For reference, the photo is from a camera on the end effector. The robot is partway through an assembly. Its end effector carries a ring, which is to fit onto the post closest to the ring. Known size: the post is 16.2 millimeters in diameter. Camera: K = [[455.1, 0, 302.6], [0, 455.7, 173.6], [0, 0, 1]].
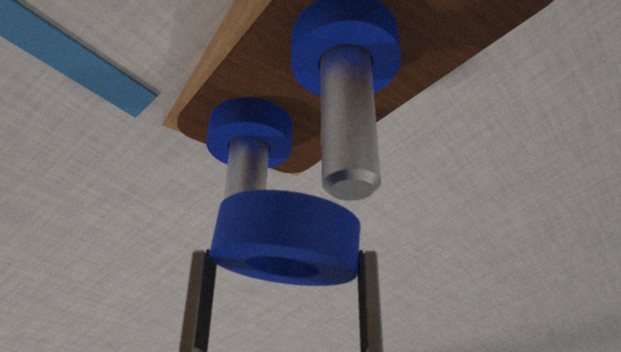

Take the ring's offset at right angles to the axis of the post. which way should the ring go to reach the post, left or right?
right
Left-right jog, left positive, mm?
-16.1 mm
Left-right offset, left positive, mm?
16.1 mm
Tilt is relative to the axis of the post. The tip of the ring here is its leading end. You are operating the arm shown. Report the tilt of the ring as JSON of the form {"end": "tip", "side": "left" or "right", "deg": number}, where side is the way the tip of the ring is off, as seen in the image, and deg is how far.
{"end": "tip", "side": "right", "deg": 7}
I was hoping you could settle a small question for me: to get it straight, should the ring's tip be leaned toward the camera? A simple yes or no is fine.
No
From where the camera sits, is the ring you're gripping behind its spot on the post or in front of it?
In front
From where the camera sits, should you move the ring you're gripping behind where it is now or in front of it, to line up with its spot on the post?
Behind
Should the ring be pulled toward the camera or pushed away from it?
pushed
